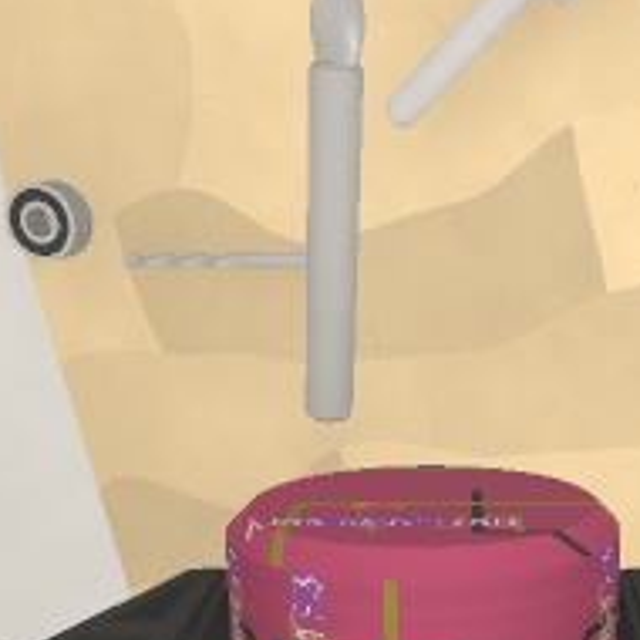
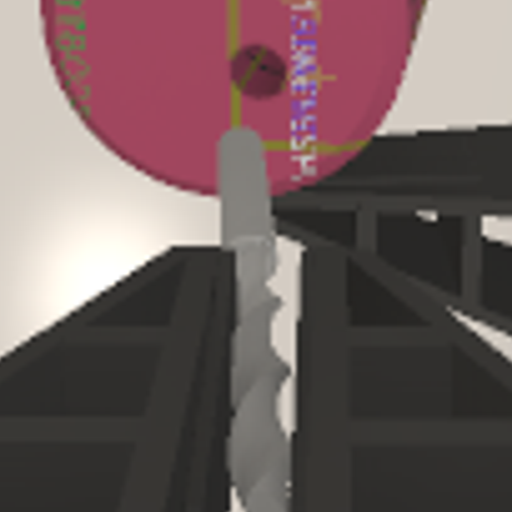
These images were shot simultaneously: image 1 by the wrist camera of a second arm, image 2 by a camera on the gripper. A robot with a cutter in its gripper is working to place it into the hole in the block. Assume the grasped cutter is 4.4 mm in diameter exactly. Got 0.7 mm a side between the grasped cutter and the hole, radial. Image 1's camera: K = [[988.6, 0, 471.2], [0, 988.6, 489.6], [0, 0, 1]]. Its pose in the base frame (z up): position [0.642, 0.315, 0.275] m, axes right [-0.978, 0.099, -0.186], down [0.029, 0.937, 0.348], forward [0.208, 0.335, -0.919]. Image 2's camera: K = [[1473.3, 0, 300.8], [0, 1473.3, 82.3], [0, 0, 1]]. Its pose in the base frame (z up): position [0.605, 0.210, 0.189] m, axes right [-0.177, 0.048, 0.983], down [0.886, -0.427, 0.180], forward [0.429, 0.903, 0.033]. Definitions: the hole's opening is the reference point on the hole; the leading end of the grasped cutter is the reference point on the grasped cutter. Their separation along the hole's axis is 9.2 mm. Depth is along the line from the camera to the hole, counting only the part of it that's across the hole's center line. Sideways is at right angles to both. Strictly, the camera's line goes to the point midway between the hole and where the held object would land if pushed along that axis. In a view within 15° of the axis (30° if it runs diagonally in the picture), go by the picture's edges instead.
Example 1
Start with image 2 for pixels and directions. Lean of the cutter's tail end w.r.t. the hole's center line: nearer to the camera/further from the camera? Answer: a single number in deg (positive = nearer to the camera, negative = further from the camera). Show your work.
Leading end at (240, 146)
50 mm back along its center line: (259, 372)
If it were straight, that would be at (86, 423)
The difference has a component of 116.9 px nearer to the camera
At about 12.66 px/mm, that's 116.9 / 12.66 = 9.2 mm
Its tail end leans asin(9.2 / 50) = 11° that way, so its leading end points further from the camera
Answer: 11
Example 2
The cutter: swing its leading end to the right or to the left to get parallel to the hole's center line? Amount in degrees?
9° right
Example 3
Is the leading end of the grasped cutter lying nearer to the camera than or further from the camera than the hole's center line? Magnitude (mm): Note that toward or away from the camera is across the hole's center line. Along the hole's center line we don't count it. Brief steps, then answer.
Image 2: leading end at (240, 146), hole at (256, 74)
Image 1: leading end at (329, 414), hole at (378, 509)
Let g be the gap along the axis, d the offset away from image 2's camera, and s the offset to the right in image 2
s ≈ 2.3 mm
In image 2 it looks 7.0 mm out along the axis: 0.38 g + 0.92 d - 0.02 s = 7.0
In image 1 it looks 9.0 mm out along the axis: 0.97 g + 0.14 d - 0.2 s = 9.0
Solving: g = 9.2 mm, d = 3.9 mm
Answer: 3.9 mm further
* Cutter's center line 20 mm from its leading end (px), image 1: (333, 198)
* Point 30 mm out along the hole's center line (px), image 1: (371, 186)
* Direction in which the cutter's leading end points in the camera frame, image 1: [-0.08, 0.89, 0.44]
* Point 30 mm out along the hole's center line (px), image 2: (187, 189)
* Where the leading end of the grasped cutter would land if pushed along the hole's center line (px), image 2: (258, 114)
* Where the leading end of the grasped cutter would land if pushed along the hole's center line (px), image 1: (332, 509)
